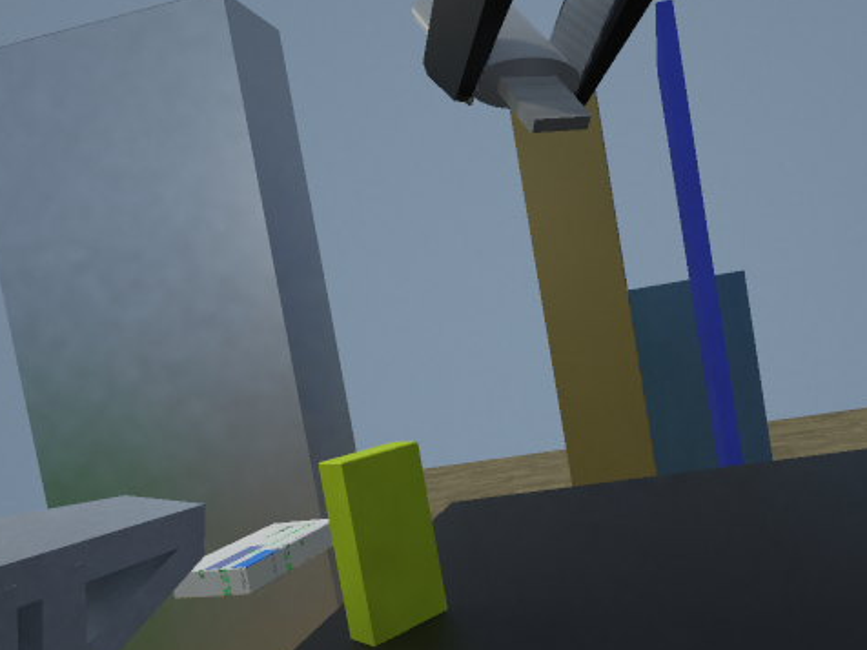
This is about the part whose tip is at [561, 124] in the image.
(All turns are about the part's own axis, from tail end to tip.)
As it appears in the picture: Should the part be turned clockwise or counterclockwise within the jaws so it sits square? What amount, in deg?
clockwise, 16 degrees

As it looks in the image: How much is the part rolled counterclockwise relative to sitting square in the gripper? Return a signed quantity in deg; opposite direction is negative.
+16

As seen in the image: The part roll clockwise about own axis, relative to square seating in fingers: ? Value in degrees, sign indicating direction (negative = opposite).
-16

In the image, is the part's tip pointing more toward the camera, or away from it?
toward

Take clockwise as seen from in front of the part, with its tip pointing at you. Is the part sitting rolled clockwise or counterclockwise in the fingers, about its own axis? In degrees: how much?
counterclockwise, 16 degrees
